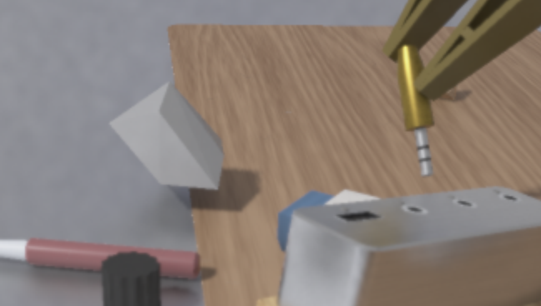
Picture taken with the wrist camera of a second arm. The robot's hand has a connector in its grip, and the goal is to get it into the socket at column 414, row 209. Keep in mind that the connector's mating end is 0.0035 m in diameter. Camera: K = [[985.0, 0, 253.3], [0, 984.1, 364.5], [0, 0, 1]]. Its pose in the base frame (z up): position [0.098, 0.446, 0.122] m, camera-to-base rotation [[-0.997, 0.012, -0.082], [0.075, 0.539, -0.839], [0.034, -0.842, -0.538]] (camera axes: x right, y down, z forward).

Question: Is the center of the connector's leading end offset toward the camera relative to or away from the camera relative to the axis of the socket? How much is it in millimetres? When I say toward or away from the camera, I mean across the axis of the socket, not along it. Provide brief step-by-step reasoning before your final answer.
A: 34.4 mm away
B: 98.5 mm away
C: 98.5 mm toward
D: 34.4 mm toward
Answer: Leading end at (427, 176), socket at (414, 209)
Gap along the axis ≈ 0.8 mm
Pushed straight in, it lands at (427, 179)
Its miss has a component of 32.3 px away from the camera
Scale that way ≈ 0.94 px/mm
Offset = 32.3 / 0.94 = 34.4 mm
Answer: A
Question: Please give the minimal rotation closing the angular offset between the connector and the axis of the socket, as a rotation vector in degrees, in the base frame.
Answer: [-24, -16, -5]
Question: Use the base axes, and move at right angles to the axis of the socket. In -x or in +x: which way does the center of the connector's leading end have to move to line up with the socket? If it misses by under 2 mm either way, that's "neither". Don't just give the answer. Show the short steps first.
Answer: Move right ≈ -1.3 mm, along [-0.95, 0.30, -0.10]
Move away from the camera ≈ -34.5 mm, along [-0.29, -0.95, -0.13]
x: -1.3 × -0.95 + -34.5 × -0.29 = 11.2 mm
Answer: +x
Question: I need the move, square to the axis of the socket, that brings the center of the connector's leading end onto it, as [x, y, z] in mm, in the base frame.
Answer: [11.2, 32.3, 4.7]
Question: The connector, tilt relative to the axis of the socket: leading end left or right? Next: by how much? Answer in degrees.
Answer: 23° right
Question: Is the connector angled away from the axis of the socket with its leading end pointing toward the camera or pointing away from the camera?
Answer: toward
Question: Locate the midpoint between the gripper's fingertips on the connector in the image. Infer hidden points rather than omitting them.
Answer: (407, 75)
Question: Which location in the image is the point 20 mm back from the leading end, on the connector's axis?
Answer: (416, 107)
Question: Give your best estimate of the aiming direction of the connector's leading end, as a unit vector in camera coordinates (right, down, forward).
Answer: [0.17, 0.98, 0.05]
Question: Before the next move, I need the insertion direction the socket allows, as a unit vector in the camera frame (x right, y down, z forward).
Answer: [-0.16, 0.88, 0.44]
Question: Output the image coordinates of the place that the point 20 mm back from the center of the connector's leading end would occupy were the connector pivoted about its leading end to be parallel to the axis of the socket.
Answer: (444, 107)
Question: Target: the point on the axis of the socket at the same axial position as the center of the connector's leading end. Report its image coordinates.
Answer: (415, 206)
